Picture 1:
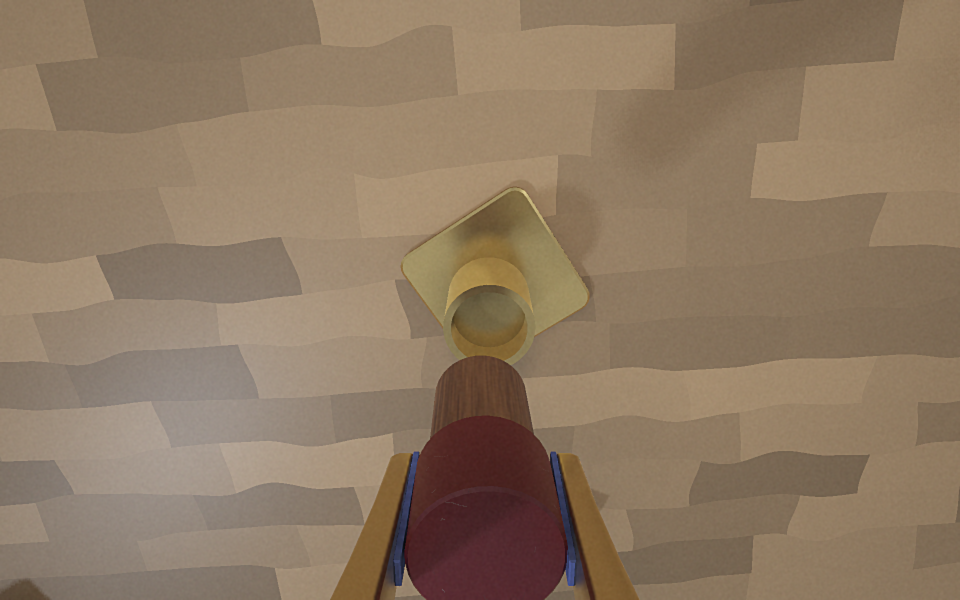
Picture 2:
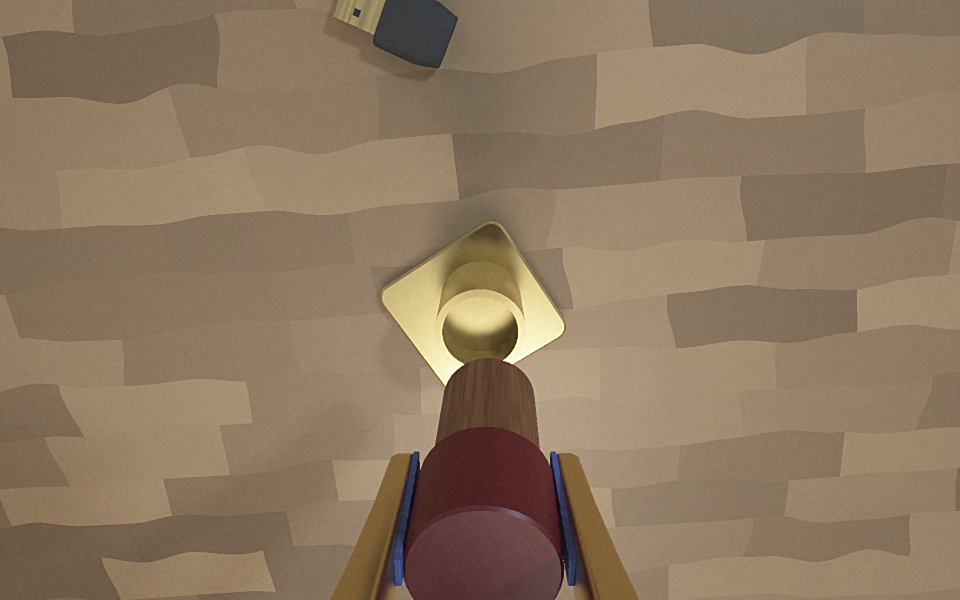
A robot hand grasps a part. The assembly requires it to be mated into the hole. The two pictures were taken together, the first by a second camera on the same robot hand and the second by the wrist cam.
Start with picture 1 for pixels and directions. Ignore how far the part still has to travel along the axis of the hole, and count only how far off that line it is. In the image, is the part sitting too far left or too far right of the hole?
Left
